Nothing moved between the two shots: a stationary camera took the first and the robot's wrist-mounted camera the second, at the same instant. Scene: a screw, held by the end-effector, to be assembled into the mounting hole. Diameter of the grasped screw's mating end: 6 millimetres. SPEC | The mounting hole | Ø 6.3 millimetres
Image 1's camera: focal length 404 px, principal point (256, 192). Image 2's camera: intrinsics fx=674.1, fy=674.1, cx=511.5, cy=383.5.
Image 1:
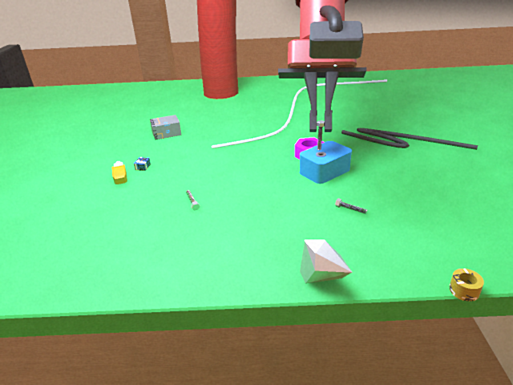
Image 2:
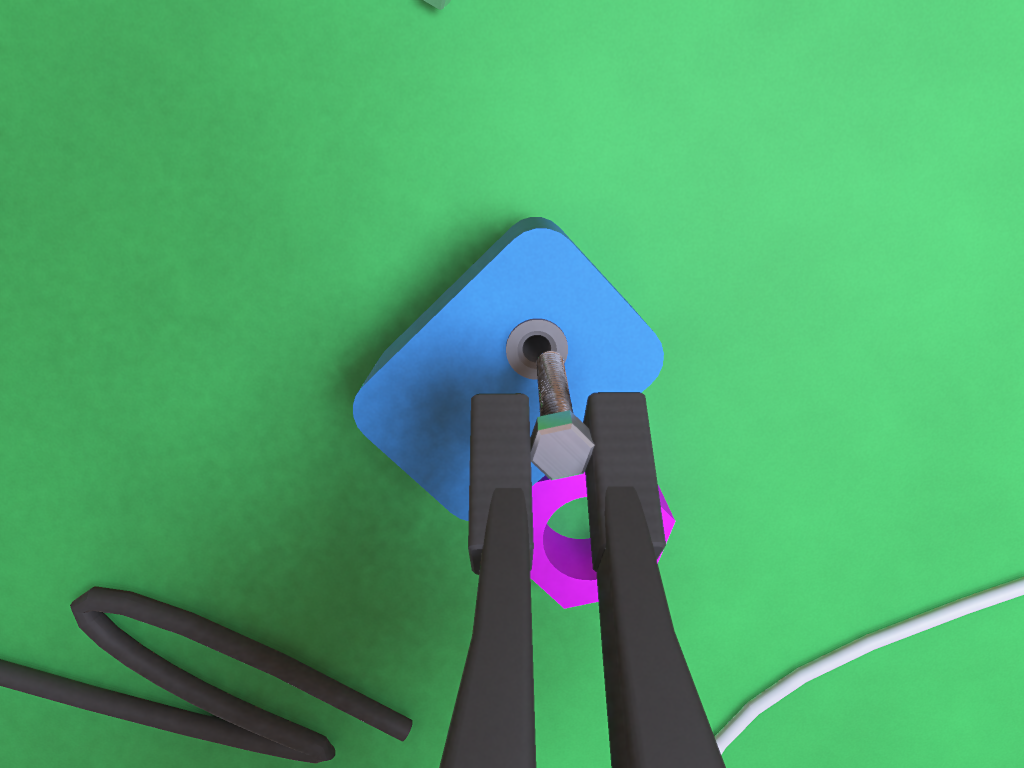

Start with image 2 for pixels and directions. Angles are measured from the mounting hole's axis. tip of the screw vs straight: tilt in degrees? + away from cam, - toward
-5°
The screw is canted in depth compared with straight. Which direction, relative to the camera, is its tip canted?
Toward the camera
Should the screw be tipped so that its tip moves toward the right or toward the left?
Its tip should move toward the left.
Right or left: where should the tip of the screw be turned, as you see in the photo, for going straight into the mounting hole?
left
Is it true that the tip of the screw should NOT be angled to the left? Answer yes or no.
no
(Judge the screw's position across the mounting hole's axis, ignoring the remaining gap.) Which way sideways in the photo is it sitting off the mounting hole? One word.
right
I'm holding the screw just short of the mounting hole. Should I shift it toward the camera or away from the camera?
I should shift it toward the camera.
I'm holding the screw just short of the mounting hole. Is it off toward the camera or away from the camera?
It's off away from the camera.
